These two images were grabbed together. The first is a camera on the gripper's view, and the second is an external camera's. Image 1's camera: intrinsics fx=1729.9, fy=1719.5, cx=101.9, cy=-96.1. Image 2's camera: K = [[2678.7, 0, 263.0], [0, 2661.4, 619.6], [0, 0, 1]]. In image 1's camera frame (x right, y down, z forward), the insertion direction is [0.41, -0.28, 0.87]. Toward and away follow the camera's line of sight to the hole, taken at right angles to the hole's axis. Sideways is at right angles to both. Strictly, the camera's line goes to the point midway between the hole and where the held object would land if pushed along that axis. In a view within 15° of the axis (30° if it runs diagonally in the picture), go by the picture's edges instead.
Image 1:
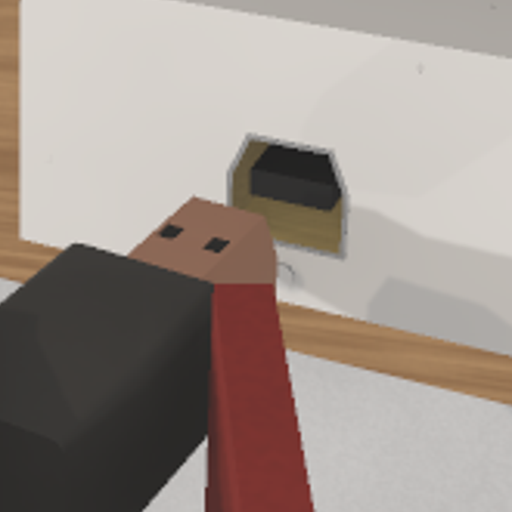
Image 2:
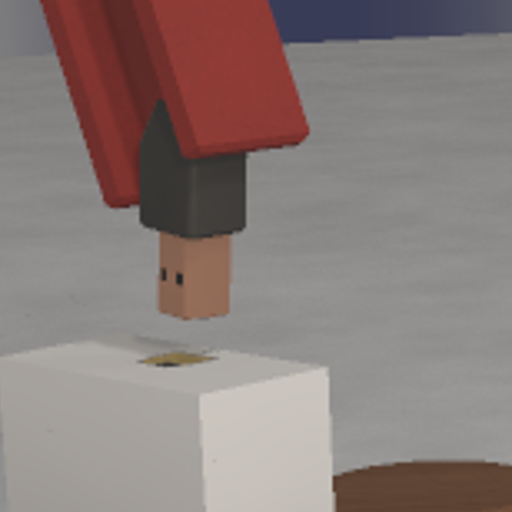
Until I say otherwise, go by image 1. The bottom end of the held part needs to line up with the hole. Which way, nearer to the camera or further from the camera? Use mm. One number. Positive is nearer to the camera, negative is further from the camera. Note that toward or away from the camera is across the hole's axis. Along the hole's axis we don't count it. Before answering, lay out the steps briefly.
Image 1: tip at (227, 249), hole at (286, 194)
Image 2: tip at (191, 312), hole at (175, 360)
Let g be the gap along the axis, d the offset away from image 1's camera, and s the offset to the right in image 1
s ≈ -1.0 mm
In image 1 it looks 5.7 mm out along the axis: 0.53 g + 0.85 d + 0.01 s = 5.7
In image 2 it looks 6.5 mm out along the axis: 0.98 g + 0.03 d + 0.18 s = 6.5
Solving: g = 6.7 mm, d = 2.5 mm
So: +2.5

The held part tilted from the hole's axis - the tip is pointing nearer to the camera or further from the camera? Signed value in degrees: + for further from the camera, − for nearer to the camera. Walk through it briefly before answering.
If it were straight, the held part would be seen about 34° from end-on
It's seen about 38° from end-on
Its back end leans 38 - 34 = 4° further from the camera, so its tip points nearer to the camera
So: -4

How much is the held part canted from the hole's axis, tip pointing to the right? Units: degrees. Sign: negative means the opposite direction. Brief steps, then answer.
Tip at (227, 249)
20 mm back along its center line: (86, 388)
If it were straight, that would be at (116, 397)
The difference has a component of 29.0 px to the left
At about 16.4 px/mm, that's 29.0 / 16.4 = 1.8 mm
Its back end leans asin(1.8 / 20) = 5° that way, so its tip points to the right
So: +5

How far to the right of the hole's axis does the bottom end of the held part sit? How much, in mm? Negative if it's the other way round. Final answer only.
-1.0
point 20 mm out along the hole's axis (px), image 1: (189, 327)
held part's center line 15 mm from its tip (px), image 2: (192, 207)
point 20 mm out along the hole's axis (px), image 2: (166, 219)
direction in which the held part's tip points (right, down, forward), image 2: [-0.02, 0.94, 0.35]
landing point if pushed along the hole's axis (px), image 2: (194, 359)
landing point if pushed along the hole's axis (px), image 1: (258, 208)
